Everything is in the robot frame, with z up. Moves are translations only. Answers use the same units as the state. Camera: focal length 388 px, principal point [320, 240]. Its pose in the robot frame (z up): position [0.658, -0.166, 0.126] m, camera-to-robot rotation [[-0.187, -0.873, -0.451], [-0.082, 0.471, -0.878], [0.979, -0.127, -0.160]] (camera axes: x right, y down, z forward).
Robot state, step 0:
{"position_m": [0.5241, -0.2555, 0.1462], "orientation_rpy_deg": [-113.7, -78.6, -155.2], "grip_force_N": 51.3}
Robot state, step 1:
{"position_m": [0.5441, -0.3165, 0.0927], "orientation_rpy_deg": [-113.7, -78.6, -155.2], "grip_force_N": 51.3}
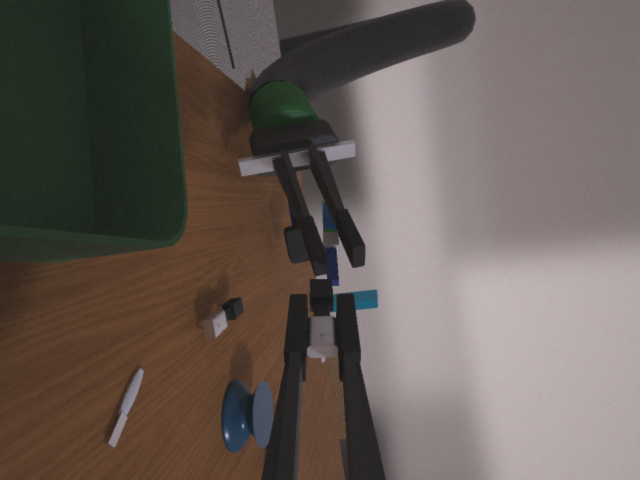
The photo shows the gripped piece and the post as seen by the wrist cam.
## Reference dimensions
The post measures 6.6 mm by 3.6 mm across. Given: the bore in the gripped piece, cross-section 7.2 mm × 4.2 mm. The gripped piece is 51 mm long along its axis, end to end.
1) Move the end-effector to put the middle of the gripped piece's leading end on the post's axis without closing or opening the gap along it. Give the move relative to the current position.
[-0.0009, -0.0005, 0.0064]
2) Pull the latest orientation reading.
[-113.7, -78.6, -155.2]
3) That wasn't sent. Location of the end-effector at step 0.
[0.5241, -0.2555, 0.1462]
